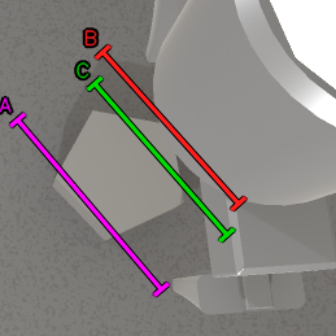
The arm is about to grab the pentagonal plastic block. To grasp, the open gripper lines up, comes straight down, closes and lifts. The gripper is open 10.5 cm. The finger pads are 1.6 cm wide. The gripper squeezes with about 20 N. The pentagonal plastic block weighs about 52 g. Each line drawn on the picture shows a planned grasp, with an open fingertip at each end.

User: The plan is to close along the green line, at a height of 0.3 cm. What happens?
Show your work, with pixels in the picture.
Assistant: Open fingertips: [94, 83] and [226, 234]
Way in: clear.
The fingers overlap it by 1.9 cm from their tips.
They meet a corner or a slope.
That's too steep for friction to hold.
Answer: It slips out as the fingers close.
